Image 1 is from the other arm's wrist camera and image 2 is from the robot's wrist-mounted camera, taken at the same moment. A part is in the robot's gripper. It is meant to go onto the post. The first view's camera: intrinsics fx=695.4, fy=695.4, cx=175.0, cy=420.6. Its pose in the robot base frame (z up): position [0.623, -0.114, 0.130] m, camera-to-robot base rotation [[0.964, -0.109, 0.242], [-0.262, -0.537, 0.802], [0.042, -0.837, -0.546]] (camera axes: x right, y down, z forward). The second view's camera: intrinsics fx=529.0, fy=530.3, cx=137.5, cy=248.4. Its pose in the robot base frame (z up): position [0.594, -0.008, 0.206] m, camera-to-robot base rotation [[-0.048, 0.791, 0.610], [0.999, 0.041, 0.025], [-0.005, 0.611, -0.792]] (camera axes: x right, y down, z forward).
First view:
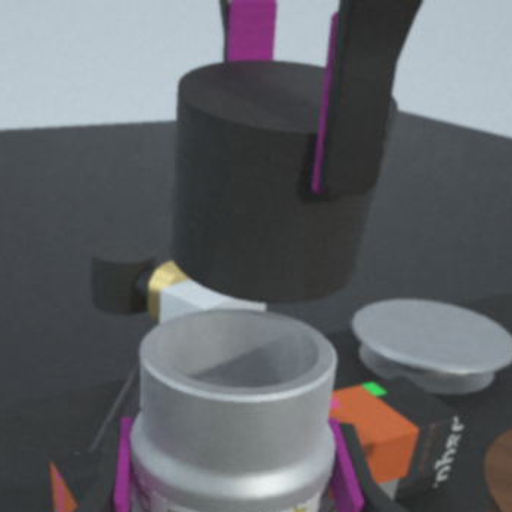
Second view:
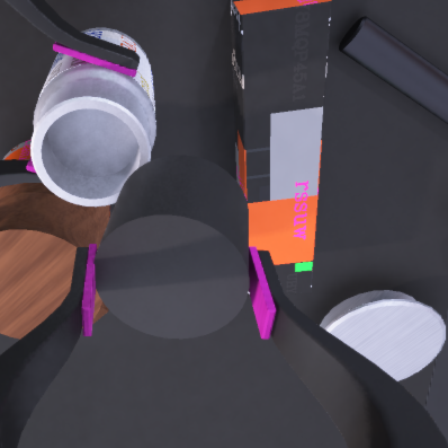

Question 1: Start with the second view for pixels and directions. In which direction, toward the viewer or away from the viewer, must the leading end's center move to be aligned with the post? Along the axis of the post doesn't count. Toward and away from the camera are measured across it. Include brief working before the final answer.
The second view: leading end at (181, 214), post at (90, 156)
The first view: leading end at (262, 253), post at (237, 347)
Let g be the gap along the axis, d the offset away from the second view's camera, and s the offset to the right in the second view
s ≈ 24.8 mm
In the second view it looks 11.5 mm out along the axis: 0.44 g + 0.88 d - 0.17 s = 11.5
In the first view it looks 18.3 mm out along the axis: 0.89 g + 0.18 d + 0.42 s = 18.3
Solving: g = 5.8 mm, d = 14.9 mm
Answer: Toward
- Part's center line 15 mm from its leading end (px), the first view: (273, 178)
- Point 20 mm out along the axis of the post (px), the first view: (245, 227)
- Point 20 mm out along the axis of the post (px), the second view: (85, 193)
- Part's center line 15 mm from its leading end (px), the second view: (176, 245)
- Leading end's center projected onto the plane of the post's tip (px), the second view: (180, 203)
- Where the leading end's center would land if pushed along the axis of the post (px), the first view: (259, 282)
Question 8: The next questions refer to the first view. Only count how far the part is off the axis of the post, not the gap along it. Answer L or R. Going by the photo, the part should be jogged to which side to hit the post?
L
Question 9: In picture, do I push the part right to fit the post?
No
